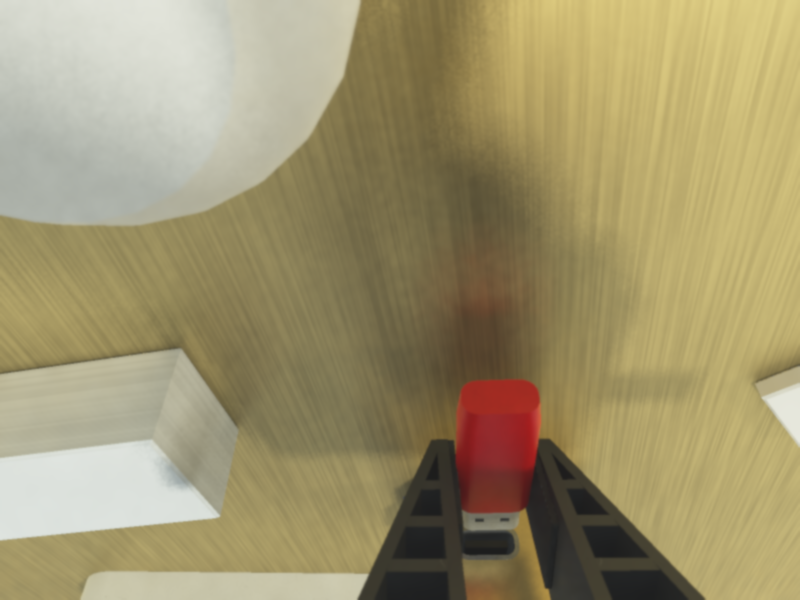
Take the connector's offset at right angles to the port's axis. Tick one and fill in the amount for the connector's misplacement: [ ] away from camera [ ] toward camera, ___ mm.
Away from camera, 1.2 mm
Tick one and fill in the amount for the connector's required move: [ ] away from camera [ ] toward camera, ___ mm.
Toward camera, 1.2 mm
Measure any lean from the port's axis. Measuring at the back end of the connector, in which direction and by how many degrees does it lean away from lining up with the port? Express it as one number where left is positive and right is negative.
+2.9°
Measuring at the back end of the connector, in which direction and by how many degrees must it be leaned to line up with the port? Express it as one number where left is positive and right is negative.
-2.9°
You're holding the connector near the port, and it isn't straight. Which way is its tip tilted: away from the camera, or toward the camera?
toward
